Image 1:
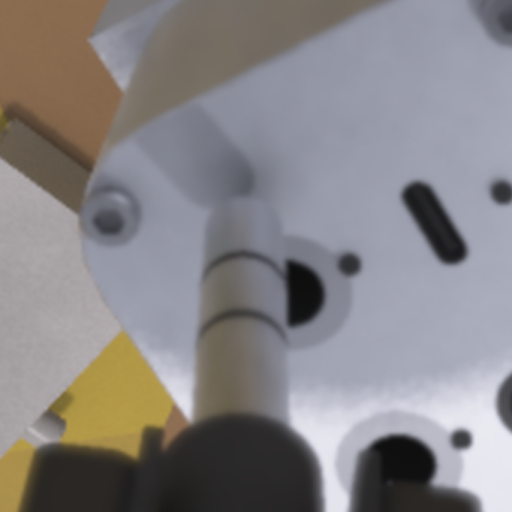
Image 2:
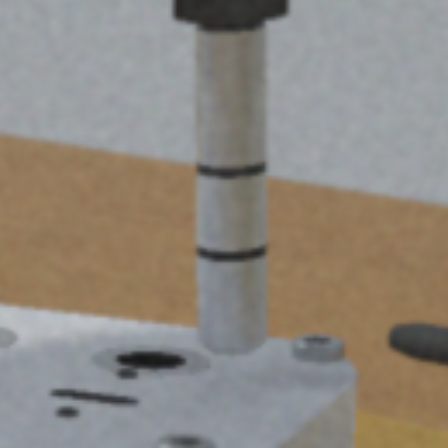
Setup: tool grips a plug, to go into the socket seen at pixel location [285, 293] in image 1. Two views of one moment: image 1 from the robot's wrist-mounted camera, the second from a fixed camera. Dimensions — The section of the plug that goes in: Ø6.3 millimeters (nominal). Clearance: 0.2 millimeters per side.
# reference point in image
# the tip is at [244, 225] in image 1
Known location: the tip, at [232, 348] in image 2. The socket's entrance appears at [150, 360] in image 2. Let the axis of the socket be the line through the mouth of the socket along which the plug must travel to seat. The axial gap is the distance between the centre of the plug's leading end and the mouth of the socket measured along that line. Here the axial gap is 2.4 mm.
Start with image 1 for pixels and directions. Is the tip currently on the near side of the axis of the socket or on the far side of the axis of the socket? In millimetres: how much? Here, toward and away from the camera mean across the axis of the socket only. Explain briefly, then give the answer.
Image 1: tip at [244, 225], socket at [285, 293]
Image 2: tip at [232, 348], socket at [150, 360]
Let g be the gap along the axis, d the offset away from image 1's camera, and s the offset to the right in image 1
s ≈ -4.1 mm
In image 1 it looks -5.0 mm out along the axis: 0.55 g + 0.84 d + 0.03 s = -5.0
In image 2 it looks 1.3 mm out along the axis: 0.97 g + 0.21 d - 0.14 s = 1.3
Solving: g = 2.3 mm, d = -7.3 mm
=> Near side, 7.3 mm
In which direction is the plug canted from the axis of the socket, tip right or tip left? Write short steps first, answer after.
Tip at [244, 225]
30 mm back along its center line: [239, 482]
If it were straight, that would be at [201, 481]
The difference has a component of 37.4 px right
At about 16.63 px/mm, that's 37.4 / 16.63 = 2.2 mm
Its rear end leans asin(2.2 / 30) = 4° that way, so its tip points left
=> Left
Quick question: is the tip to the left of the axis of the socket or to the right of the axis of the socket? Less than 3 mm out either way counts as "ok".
Left
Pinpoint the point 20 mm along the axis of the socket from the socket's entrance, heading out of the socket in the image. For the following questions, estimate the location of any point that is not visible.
[269, 452]
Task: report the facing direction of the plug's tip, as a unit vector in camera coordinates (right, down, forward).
[-0.01, -0.33, 0.94]
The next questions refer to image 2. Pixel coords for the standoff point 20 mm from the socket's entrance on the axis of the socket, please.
[159, 147]
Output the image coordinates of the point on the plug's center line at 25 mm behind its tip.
[231, 73]
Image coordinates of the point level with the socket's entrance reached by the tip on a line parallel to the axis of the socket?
[231, 374]
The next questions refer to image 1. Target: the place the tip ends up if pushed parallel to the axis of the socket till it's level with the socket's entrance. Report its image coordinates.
[246, 210]
